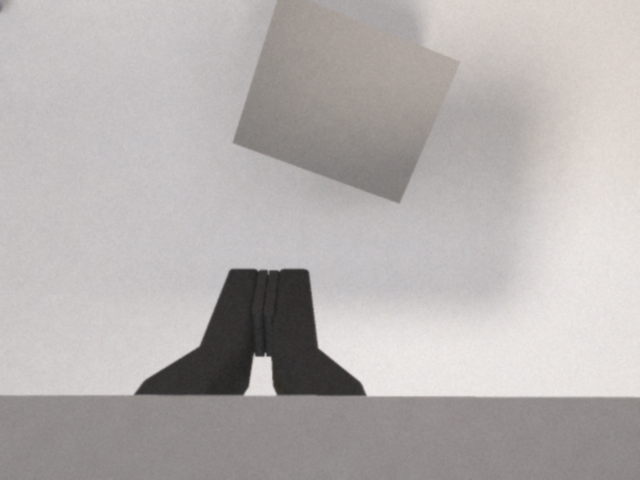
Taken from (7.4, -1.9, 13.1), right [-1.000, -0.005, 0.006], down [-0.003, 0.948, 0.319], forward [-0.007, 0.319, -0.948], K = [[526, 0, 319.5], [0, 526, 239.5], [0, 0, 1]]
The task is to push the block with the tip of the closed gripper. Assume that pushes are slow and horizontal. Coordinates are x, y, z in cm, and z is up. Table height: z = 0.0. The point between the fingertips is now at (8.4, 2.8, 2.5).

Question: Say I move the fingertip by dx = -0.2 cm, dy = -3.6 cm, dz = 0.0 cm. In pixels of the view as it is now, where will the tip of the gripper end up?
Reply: (273, 124)

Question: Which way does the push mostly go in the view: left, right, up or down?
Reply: up

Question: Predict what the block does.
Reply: It slides, and turns clockwise by about 20° (seen from above).

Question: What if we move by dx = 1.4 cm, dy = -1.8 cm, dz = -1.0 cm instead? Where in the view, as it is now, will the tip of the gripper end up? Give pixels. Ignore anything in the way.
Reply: (210, 200)

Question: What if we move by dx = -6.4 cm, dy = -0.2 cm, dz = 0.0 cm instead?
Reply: (563, 281)

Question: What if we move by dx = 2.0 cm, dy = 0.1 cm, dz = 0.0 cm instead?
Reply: (177, 295)
